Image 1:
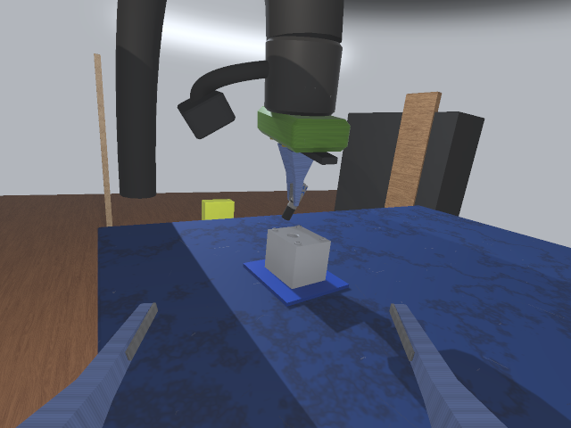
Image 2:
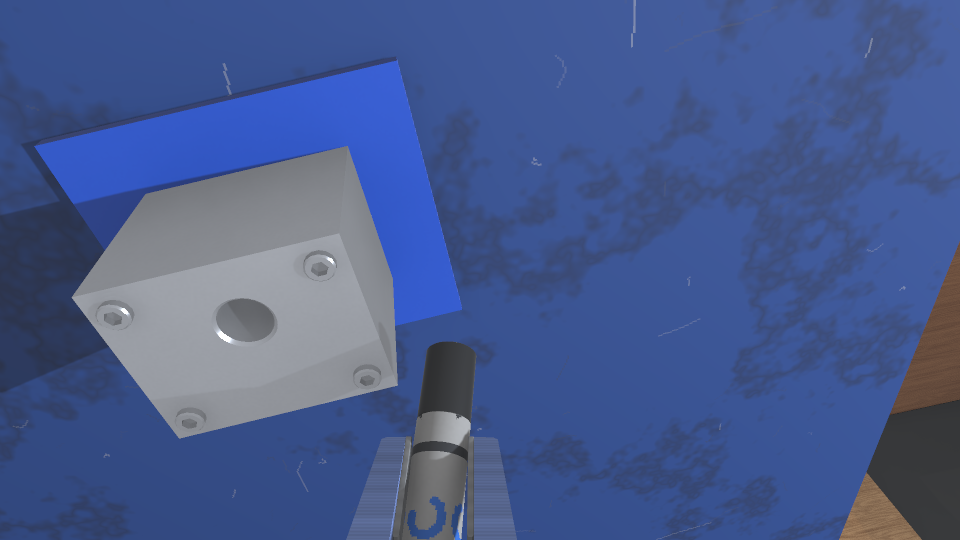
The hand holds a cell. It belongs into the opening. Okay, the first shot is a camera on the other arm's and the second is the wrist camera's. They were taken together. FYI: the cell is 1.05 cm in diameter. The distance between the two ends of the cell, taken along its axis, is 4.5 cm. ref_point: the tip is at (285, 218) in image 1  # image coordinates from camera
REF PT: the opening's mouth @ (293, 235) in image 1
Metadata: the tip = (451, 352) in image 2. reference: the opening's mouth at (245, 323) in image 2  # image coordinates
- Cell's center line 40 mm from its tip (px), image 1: (302, 187)
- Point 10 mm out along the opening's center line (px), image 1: (294, 225)
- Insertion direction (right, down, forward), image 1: [-0.10, 0.96, 0.27]
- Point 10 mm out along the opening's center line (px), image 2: (235, 357)
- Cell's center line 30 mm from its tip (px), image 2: (434, 500)
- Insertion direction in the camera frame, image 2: [-0.14, -0.55, 0.82]
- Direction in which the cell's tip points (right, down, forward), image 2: [0.07, -0.79, 0.61]
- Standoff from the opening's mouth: 5.2 mm
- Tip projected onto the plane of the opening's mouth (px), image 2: (448, 336)
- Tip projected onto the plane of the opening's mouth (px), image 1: (285, 222)
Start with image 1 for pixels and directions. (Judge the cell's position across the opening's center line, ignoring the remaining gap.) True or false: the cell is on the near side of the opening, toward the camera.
False
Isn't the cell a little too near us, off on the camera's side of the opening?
No
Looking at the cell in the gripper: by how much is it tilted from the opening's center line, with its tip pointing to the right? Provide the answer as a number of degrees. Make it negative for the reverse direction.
-21.7
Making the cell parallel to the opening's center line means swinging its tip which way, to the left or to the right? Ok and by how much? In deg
Right, 21.7 deg
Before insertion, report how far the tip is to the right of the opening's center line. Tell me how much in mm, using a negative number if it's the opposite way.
-9.8
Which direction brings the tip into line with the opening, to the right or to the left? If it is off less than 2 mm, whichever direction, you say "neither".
Right
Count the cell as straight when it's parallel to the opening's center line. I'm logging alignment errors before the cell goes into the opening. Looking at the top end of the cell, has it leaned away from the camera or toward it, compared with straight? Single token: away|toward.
toward
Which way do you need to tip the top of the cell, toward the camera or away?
away
